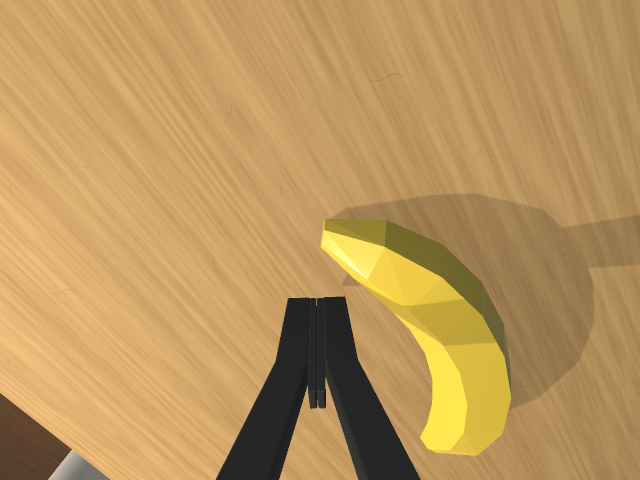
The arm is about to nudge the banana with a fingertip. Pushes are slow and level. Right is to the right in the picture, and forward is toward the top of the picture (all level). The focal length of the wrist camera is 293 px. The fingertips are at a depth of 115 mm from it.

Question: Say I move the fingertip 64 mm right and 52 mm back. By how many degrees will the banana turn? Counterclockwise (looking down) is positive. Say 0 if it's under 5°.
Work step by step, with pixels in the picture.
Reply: The push goes from [317, 307] to [458, 407].
In the picture, it goes mostly right.
The center of mass is at [444, 344].
The push's line passes below the center of mass.
Pushing right, below the center of mass, turns it counterclockwise.
Answer: 16

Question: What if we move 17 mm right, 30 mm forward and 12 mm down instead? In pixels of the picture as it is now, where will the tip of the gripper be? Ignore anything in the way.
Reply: [359, 226]

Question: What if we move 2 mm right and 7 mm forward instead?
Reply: [321, 290]
